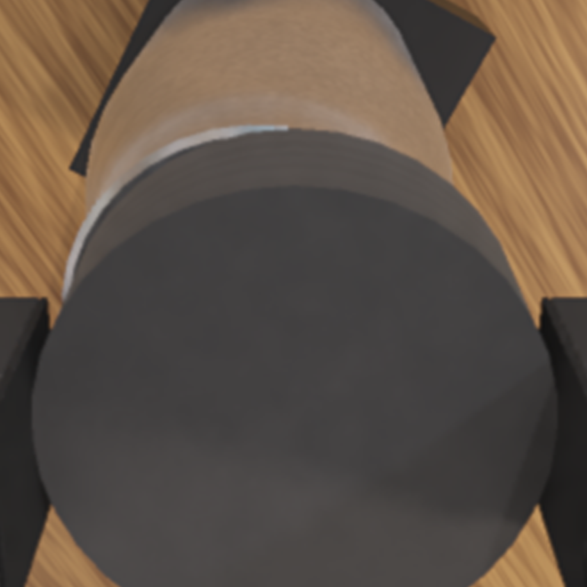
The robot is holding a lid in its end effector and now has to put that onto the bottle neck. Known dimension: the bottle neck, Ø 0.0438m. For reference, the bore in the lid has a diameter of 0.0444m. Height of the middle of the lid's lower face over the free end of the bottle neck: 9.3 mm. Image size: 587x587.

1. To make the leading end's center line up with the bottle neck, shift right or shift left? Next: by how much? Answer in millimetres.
4.0 mm left
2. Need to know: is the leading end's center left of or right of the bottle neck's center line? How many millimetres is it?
4.0 mm right
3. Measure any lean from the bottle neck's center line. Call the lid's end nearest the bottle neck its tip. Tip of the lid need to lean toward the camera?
No
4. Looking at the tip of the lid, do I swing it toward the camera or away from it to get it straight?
Away
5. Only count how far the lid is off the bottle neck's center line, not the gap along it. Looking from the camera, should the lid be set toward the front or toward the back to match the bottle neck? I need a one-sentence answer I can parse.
It should be set toward the back.
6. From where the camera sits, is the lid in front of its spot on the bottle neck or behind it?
in front
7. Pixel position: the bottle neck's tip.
(258, 321)
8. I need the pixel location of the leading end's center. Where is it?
(294, 349)
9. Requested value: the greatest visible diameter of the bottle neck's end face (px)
379
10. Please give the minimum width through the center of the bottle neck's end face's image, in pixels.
350
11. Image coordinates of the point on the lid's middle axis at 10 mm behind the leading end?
(294, 395)
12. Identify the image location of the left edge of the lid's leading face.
(65, 338)
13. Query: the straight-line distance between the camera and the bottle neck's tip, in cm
13.7 cm
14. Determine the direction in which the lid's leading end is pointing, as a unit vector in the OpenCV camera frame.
[0.00, -0.39, 0.92]
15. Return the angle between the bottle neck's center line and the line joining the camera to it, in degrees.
22
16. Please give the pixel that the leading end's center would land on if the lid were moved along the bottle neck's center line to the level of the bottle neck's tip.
(295, 316)
